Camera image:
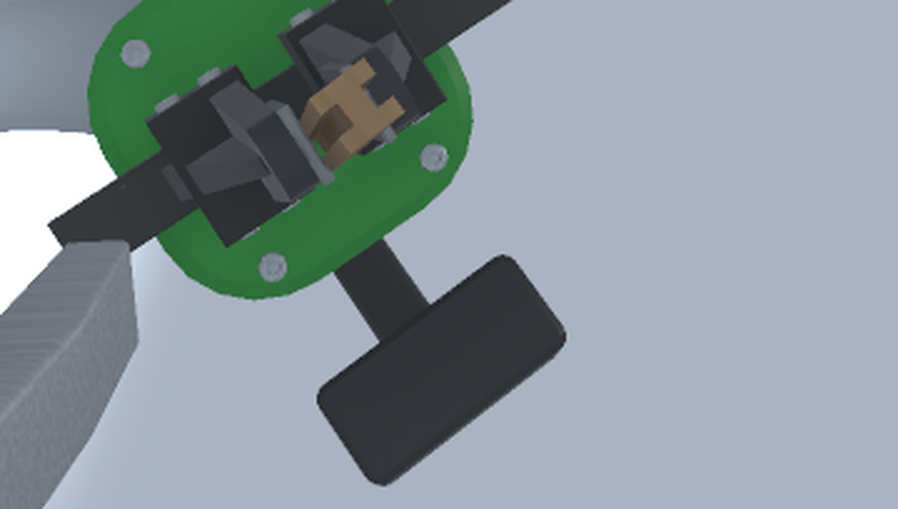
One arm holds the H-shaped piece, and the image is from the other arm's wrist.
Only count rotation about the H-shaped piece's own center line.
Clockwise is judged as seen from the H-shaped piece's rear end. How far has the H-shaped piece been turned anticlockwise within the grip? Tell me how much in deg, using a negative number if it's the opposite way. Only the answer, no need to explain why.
-4
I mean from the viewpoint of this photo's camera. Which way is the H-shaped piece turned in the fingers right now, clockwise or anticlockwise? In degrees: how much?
Anticlockwise, 4°
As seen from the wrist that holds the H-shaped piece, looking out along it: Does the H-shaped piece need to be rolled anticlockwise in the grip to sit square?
Yes
